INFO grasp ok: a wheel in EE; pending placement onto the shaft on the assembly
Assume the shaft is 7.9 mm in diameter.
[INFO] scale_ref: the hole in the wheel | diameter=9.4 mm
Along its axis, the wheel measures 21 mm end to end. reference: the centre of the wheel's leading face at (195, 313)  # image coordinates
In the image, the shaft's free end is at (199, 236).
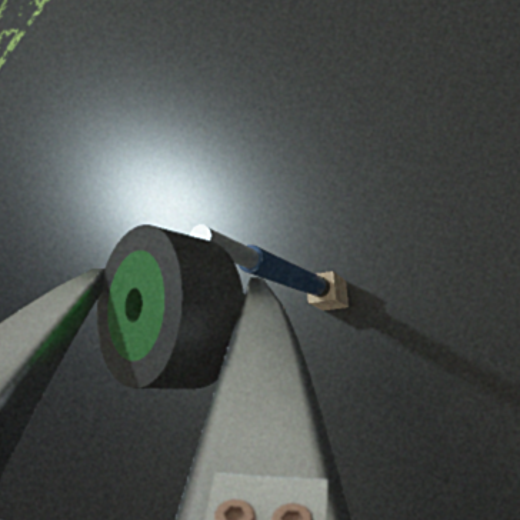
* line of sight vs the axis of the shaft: 34°
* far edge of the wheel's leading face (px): (156, 294)
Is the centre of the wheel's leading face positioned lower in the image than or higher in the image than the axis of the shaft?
lower
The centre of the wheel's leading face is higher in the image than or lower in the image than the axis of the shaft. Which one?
lower
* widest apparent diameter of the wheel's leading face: 149 px
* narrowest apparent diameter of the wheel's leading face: 92 px
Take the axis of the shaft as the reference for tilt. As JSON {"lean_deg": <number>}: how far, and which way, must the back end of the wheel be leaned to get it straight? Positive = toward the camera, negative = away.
{"lean_deg": 20}
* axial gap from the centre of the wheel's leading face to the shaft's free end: 7.5 mm
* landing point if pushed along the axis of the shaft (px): (208, 315)
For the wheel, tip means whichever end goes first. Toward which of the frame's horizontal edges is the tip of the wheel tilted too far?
Toward the top edge
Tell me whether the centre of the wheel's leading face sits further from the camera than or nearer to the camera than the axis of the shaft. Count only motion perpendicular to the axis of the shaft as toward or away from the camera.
nearer
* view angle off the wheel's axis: 53°
